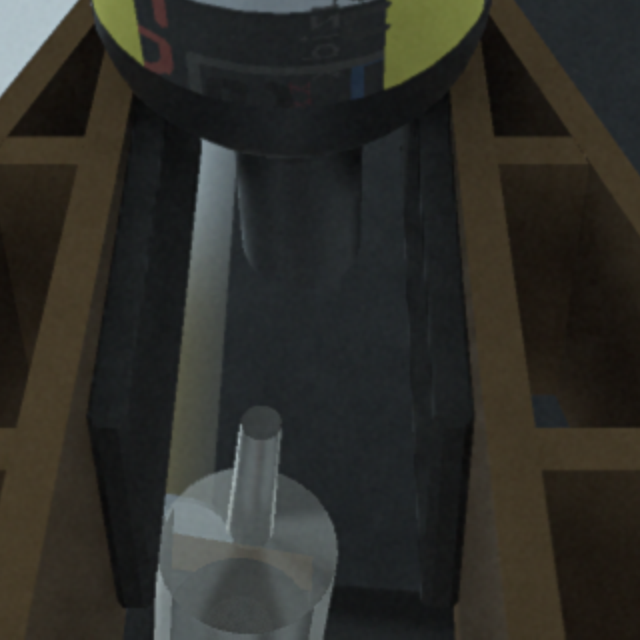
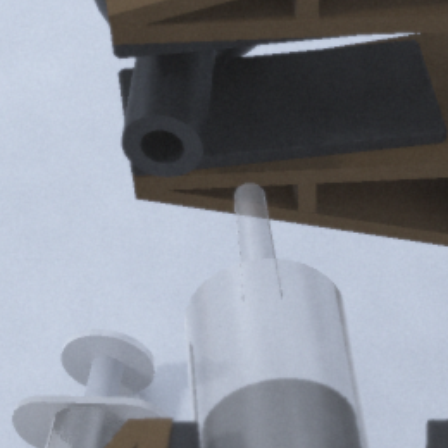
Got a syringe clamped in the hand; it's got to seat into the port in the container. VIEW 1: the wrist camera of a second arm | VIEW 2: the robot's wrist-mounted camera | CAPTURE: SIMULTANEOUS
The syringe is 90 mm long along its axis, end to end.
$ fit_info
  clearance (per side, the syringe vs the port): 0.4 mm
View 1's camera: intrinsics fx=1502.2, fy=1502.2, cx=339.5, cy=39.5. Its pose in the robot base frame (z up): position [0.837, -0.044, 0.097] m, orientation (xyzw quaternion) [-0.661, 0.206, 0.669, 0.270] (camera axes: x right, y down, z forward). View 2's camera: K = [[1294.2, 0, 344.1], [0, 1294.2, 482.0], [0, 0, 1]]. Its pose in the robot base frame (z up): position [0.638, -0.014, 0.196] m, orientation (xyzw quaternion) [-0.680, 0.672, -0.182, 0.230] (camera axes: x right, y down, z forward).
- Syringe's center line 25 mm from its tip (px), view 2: (272, 378)

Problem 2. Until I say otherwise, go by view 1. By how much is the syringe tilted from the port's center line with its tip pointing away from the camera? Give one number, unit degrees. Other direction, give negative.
+8

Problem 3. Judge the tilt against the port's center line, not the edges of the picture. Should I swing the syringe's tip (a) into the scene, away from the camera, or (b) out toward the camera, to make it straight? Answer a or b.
b
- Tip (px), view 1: (261, 422)
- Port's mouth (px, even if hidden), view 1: (301, 237)
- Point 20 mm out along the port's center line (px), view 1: (306, 365)
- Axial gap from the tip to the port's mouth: 10 mm
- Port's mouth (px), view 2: (162, 146)
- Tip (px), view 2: (249, 195)
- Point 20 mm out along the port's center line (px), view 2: (140, 290)
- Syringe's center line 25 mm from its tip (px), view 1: (242, 592)
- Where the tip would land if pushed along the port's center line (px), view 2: (255, 128)

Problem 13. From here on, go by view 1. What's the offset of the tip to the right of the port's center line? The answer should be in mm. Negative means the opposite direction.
-4

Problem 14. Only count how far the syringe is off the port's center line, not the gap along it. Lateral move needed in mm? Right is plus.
4 mm
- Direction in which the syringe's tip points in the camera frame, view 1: [0.10, -0.74, -0.66]
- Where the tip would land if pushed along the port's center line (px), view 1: (255, 361)

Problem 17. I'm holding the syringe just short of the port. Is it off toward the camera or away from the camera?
It's off toward the camera.

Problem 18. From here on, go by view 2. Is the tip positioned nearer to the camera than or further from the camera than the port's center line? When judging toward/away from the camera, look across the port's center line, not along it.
Nearer

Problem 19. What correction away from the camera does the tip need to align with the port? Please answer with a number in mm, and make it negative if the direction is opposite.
+5

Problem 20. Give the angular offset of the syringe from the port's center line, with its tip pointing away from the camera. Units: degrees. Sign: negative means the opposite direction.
+7

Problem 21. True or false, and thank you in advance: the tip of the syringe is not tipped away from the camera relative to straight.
False
